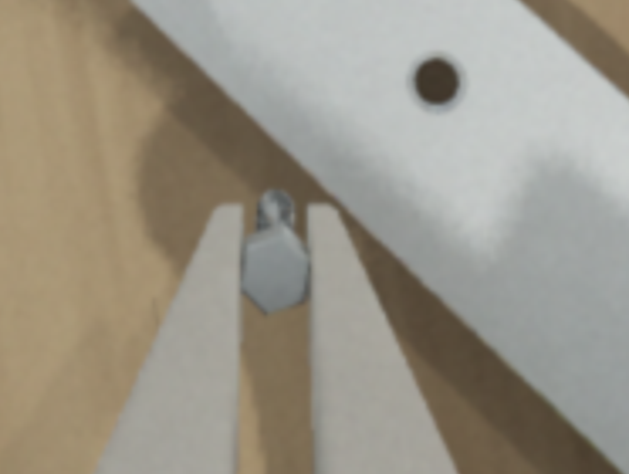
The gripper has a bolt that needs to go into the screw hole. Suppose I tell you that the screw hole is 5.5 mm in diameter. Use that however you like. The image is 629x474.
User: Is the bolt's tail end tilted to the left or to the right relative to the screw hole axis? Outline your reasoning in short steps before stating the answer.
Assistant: Tip at [275, 209]
20 mm back along its center line: [275, 258]
If it were straight, that would be at [263, 243]
The difference has a component of 12.0 px to the right
At about 10.79 px/mm, that's 12.0 / 10.79 = 1.1 mm
Its tail end leans asin(1.1 / 20) = 3° that way, so its tip points to the left
Final answer: Right
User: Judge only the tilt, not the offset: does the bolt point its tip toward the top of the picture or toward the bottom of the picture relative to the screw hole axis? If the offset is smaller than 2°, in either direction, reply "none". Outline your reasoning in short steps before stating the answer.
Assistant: Tip at [275, 209]
20 mm back along its center line: [275, 258]
If it were straight, that would be at [263, 243]
The difference has a component of 15.8 px toward the bottom of the picture
At about 11.51 px/mm, that's 15.8 / 11.51 = 1.4 mm
Its tail end leans asin(1.4 / 20) = 4° that way, so its tip points toward the top of the picture
Final answer: Up
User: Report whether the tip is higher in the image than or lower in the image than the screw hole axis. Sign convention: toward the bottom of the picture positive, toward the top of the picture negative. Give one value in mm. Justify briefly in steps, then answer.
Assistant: Tip at [275, 209], screw hole at [436, 82]
Gap along the axis ≈ 17.7 mm
Pushed straight in, it lands at [283, 185]
Its miss has a component of 104.3 px toward the bottom of the picture
Scale that way ≈ 8.82 px/mm
Offset = 104.3 / 8.82 = 11.8 mm
Final answer: +11.8
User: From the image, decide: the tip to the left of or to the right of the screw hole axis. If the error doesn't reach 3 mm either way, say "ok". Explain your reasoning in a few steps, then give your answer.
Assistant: Tip at [275, 209], screw hole at [436, 82]
Gap along the axis ≈ 17.7 mm
Pushed straight in, it lands at [283, 185]
Its miss has a component of 154.7 px to the left
Scale that way ≈ 8.43 px/mm
Offset = 154.7 / 8.43 = 18.4 mm
Final answer: Left
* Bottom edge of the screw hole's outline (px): [437, 106]
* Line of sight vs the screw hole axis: 5°
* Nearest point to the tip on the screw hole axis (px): [445, 93]
